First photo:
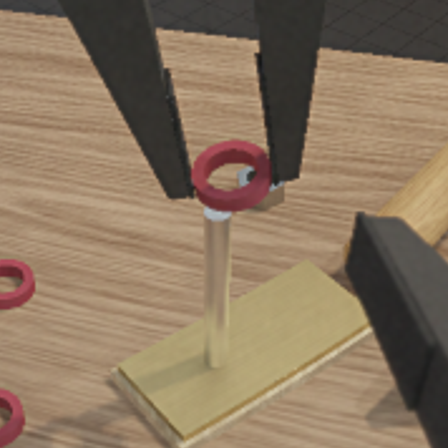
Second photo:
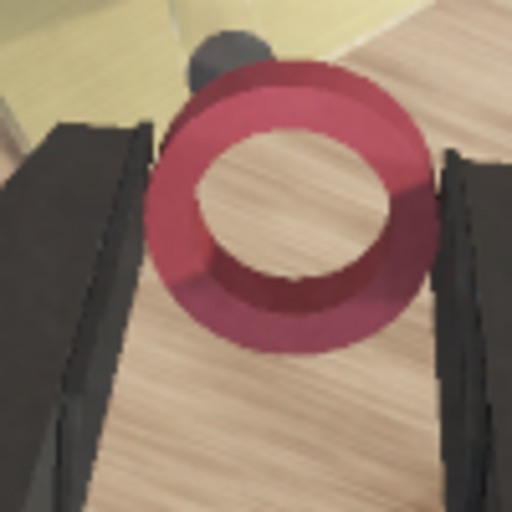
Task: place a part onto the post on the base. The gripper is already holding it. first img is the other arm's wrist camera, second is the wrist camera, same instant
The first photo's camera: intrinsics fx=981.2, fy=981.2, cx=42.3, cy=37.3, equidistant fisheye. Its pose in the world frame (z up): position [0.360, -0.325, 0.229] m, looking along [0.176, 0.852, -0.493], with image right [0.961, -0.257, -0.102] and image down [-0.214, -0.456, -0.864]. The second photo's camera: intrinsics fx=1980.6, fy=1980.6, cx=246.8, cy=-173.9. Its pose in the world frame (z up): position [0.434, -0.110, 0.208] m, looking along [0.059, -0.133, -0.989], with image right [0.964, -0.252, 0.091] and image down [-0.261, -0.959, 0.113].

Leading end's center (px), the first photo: (233, 183)
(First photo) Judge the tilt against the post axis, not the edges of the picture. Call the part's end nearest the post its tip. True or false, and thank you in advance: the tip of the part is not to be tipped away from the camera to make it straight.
True
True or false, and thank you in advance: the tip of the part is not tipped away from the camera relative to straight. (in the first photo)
False
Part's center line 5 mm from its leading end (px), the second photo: (291, 222)
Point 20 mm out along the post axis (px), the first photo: (217, 149)
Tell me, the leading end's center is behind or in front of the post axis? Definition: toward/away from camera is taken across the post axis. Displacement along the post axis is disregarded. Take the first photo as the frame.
In front
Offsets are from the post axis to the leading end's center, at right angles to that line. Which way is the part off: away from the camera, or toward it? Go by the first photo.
toward
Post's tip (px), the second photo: (233, 75)
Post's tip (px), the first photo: (217, 211)
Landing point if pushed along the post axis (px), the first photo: (232, 222)
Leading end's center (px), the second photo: (294, 189)
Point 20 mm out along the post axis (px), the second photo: (259, 149)
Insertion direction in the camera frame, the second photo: [-0.09, -0.11, 0.99]
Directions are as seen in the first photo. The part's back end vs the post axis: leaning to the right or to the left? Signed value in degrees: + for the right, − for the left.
-7
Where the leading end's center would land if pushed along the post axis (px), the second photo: (274, 138)
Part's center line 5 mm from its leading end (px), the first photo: (230, 169)
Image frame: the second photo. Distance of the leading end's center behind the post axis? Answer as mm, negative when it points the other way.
+5.6
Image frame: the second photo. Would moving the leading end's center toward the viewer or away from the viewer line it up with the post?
Toward
